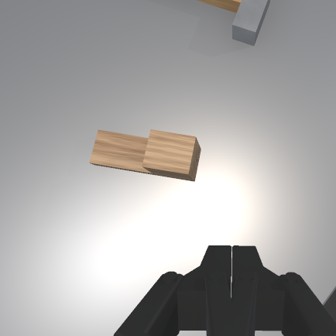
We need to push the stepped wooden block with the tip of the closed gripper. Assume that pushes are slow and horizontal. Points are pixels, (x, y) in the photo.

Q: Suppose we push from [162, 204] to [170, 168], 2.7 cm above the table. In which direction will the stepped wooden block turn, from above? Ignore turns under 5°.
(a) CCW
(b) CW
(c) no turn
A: a
